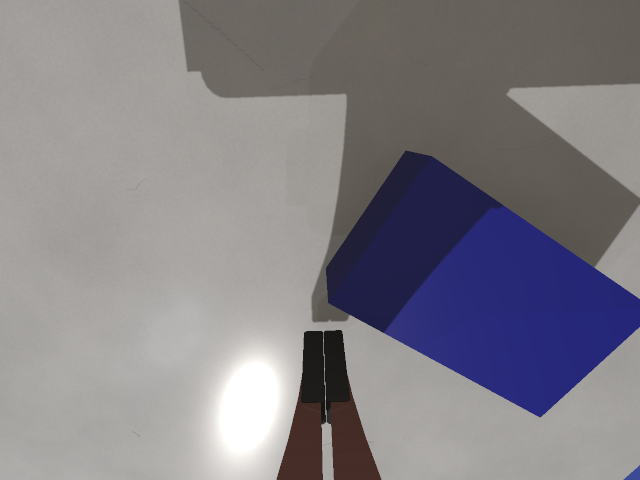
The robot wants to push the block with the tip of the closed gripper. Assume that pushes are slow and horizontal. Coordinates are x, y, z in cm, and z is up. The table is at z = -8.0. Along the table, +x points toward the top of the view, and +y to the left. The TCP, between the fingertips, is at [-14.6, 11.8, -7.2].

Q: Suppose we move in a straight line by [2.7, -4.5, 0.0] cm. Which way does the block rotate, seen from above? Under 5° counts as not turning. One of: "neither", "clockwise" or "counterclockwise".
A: clockwise

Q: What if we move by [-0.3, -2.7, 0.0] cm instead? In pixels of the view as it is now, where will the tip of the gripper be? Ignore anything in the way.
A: [397, 347]
